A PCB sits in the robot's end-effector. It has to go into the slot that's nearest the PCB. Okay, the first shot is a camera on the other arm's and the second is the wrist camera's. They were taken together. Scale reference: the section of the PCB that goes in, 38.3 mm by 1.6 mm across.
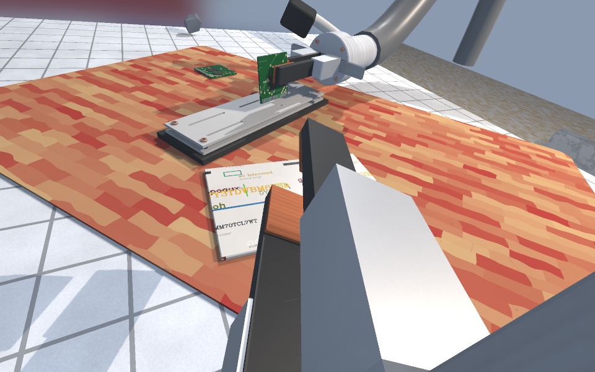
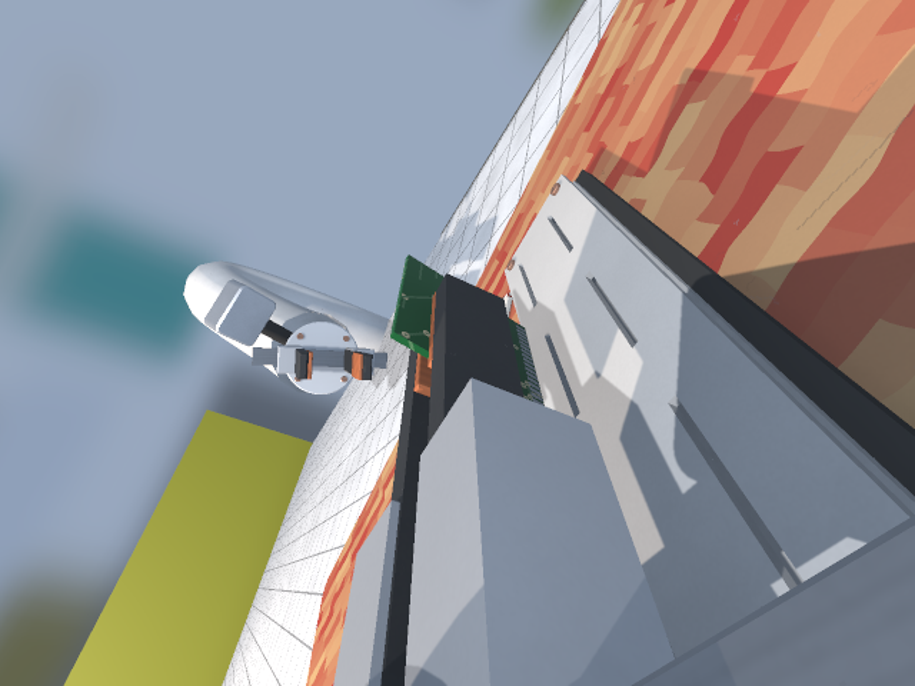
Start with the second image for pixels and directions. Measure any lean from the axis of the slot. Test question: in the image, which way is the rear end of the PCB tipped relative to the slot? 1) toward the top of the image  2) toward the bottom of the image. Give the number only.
1
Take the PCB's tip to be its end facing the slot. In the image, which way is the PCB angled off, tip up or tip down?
Tip down
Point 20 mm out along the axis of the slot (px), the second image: (496, 342)
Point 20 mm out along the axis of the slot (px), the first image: (271, 89)
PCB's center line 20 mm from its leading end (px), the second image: (471, 332)
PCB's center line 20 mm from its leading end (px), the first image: (273, 77)
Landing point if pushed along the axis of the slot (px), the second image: (564, 382)
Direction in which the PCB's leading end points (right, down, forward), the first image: [-0.01, 0.83, 0.55]
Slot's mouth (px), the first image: (269, 109)
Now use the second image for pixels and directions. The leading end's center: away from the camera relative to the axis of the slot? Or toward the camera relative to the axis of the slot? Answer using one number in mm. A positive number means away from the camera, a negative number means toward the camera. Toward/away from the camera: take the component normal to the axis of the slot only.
-4.9
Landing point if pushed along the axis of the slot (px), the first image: (273, 108)
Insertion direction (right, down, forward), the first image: [-0.14, 0.77, 0.62]
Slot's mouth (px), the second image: (559, 369)
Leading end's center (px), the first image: (274, 99)
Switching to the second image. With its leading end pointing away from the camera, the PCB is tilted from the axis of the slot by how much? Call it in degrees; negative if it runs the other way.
4
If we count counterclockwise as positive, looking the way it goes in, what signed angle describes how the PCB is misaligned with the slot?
-2°
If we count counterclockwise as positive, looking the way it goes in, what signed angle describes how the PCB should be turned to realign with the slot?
2°
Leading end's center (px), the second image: (533, 369)
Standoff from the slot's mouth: 9.5 mm
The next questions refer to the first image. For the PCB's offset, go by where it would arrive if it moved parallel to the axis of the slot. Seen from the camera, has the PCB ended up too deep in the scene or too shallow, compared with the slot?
Too deep
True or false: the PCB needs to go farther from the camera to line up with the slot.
False
